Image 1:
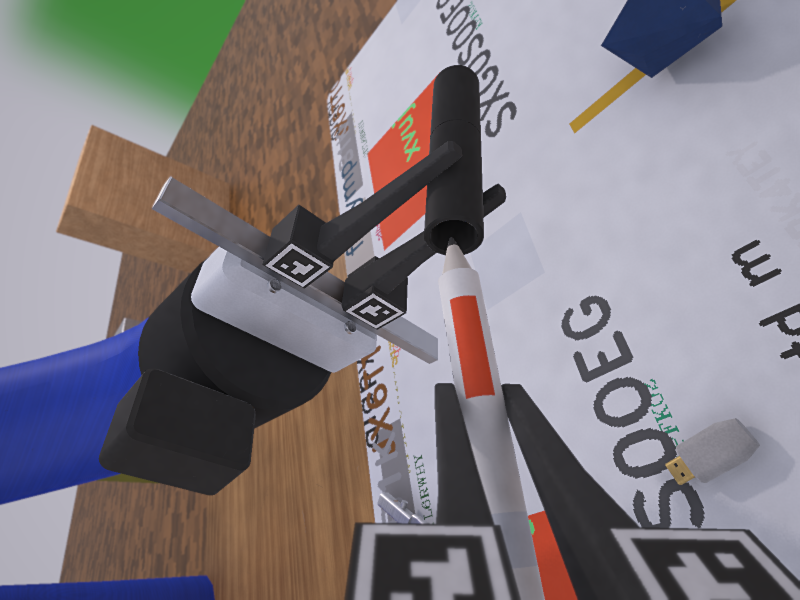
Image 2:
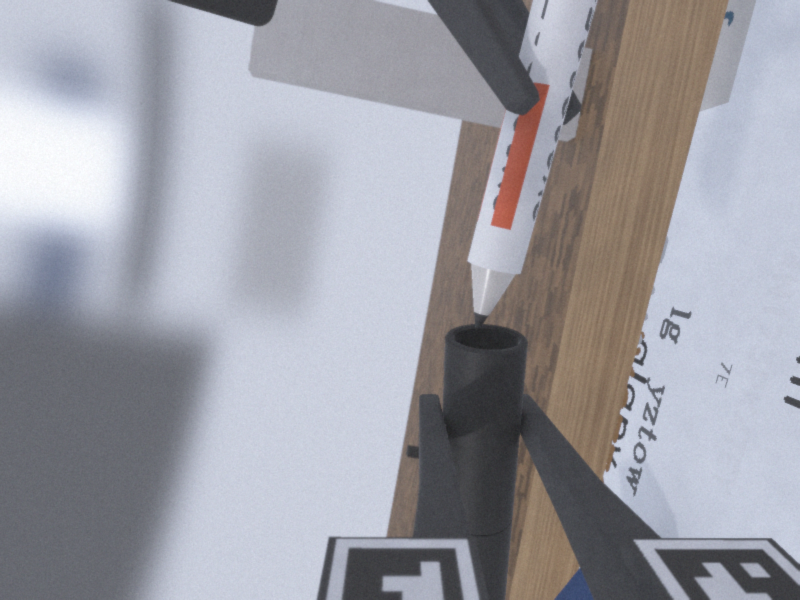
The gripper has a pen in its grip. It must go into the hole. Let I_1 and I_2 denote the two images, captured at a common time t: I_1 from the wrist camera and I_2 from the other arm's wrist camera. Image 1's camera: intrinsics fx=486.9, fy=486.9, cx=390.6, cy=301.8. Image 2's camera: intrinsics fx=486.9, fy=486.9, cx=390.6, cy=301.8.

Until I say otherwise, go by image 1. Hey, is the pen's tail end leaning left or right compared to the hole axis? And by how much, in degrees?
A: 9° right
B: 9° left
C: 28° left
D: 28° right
A

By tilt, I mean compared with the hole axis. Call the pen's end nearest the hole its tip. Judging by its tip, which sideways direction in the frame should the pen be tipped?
Right

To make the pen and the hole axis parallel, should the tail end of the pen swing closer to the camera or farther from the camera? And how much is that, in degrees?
7° closer

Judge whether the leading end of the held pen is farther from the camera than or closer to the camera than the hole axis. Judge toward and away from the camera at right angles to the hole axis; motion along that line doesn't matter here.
Closer

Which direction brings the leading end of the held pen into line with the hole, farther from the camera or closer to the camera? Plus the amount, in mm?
2 mm farther
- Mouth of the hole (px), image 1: (453, 237)
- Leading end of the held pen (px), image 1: (451, 238)
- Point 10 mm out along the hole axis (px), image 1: (453, 266)
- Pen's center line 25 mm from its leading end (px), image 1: (466, 322)
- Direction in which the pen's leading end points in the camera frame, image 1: [-0.09, -0.88, 0.47]
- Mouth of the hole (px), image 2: (486, 336)
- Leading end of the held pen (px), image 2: (477, 327)
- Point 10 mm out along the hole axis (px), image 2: (489, 288)
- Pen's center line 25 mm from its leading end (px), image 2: (511, 202)
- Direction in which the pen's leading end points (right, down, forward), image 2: [-0.20, 0.95, 0.25]
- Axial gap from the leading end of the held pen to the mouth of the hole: 2 mm
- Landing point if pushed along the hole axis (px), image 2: (477, 335)
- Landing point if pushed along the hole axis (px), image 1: (451, 233)

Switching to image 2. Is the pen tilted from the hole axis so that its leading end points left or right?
Left

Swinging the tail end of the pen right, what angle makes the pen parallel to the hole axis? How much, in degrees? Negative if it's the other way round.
-11
